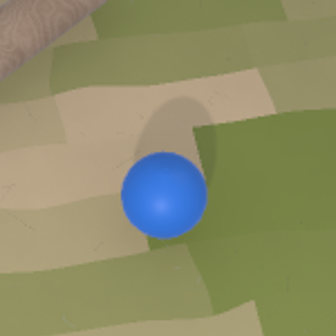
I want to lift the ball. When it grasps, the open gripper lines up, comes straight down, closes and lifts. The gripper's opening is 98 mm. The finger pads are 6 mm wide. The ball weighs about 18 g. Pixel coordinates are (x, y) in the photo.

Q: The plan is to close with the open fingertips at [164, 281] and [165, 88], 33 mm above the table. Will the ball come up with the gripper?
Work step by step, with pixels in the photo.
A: Way in: clear.
The fingers overlap it by 5 mm from their tips.
They meet a corner or a slope.
That's too steep for friction to hold.
Answer: No
